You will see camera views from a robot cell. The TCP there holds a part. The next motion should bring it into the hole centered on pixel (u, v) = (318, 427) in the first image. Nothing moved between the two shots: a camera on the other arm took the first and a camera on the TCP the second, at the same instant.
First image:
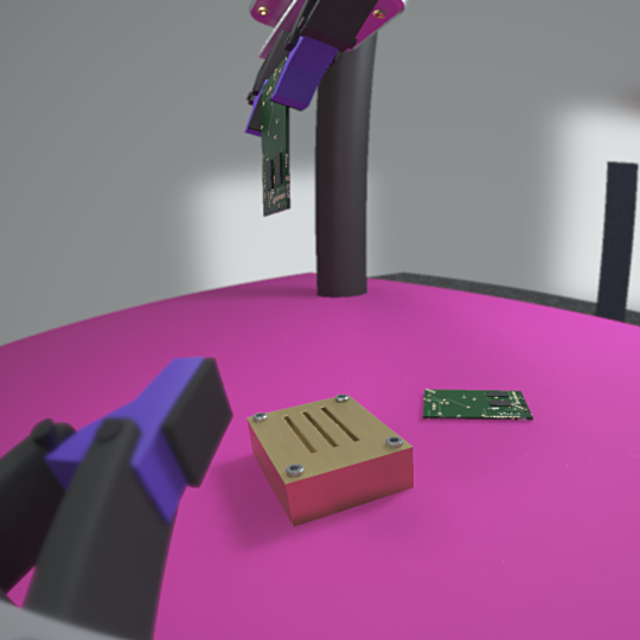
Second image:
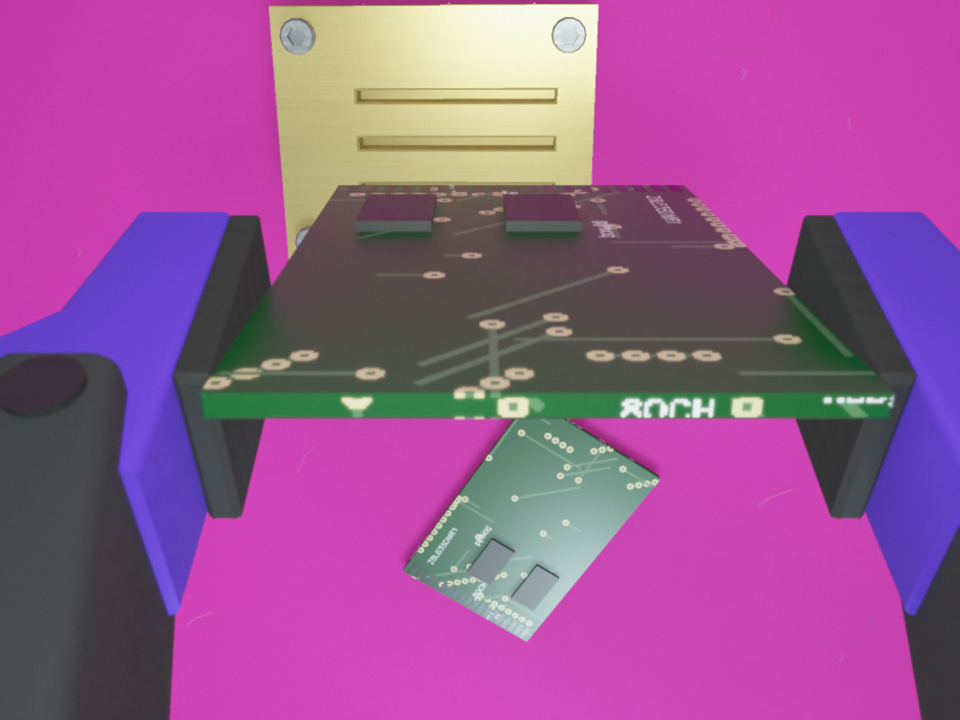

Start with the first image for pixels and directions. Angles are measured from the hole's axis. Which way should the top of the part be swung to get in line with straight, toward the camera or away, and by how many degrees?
Toward the camera, 2°
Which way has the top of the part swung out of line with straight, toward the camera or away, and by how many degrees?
Away from the camera, 2°
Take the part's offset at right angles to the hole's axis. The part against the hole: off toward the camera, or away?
away
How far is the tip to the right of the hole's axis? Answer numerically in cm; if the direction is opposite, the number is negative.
-1.13
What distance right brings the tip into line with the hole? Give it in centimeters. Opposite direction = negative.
1.13
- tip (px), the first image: (275,213)
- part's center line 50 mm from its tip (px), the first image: (274,95)
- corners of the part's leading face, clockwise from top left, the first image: (263,216), (286,209), (290,209), (266,216)
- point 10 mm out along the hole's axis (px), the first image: (316,406)
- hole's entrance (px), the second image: (456,143)
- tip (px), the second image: (511,191)
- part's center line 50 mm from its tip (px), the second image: (536,343)
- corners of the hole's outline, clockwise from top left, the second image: (358,138), (554,137), (554,149), (359,149)
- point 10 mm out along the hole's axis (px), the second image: (453,151)
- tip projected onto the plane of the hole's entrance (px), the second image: (514,101)
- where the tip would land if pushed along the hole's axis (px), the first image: (292,421)
